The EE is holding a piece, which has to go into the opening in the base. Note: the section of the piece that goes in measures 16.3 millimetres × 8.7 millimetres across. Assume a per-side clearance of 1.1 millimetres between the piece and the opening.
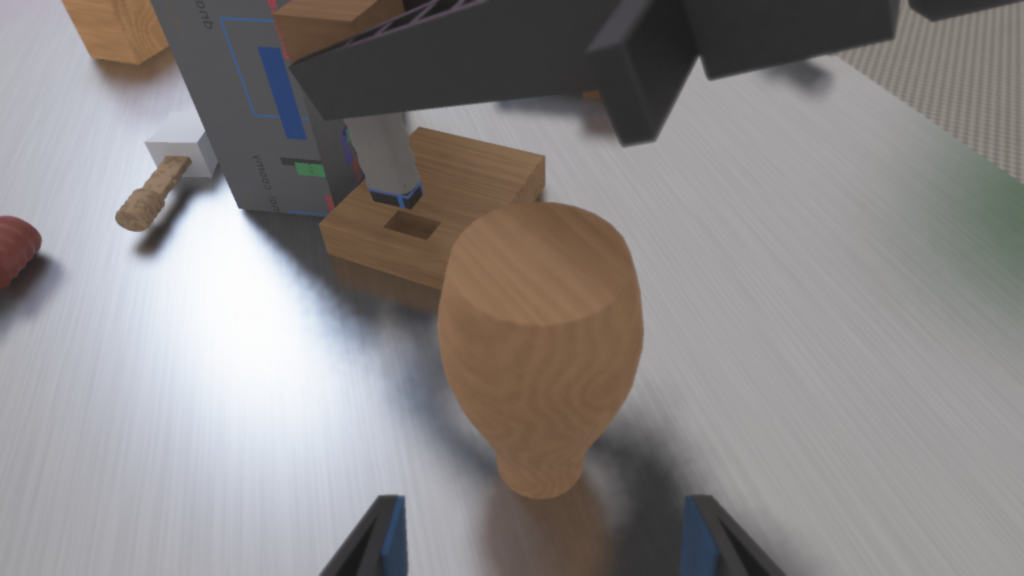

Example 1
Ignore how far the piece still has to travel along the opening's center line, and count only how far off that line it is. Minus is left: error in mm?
-3 mm
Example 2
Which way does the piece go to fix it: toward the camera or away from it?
Toward the camera, 3 mm.
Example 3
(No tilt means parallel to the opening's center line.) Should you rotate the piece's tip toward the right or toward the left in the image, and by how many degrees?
Toward the left, 5°
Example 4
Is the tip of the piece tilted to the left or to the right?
The tip is tilted to the right.
